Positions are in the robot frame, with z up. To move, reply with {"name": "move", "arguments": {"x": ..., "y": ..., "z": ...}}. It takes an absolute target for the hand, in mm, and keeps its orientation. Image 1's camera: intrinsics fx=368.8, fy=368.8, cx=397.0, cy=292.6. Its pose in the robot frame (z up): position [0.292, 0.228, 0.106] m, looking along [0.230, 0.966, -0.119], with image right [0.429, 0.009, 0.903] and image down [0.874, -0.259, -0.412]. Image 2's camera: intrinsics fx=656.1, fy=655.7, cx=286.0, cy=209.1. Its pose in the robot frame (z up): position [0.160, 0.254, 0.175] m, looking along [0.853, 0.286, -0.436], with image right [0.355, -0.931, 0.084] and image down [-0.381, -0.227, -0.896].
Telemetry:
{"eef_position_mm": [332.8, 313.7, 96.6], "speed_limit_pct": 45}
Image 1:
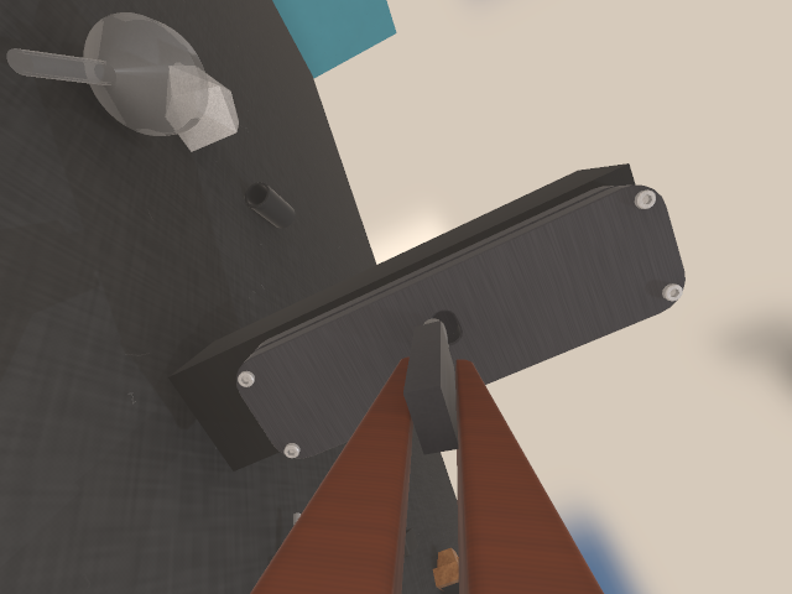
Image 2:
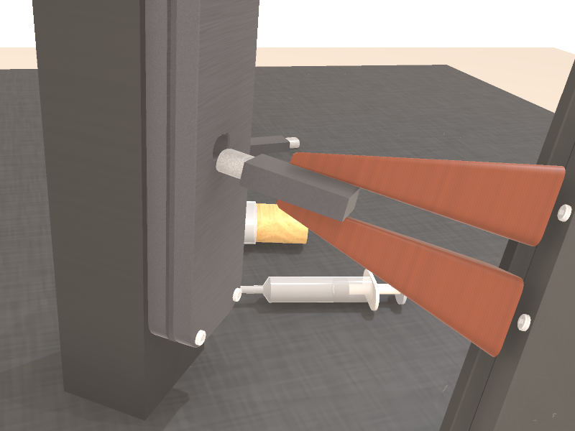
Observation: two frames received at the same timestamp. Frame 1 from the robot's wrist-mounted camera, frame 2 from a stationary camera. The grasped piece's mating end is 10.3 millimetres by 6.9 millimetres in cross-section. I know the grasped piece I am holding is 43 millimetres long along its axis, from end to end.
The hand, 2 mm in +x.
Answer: {"name": "move", "arguments": {"x": 334.8, "y": 313.7, "z": 96.6}}

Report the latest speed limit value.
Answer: 45%
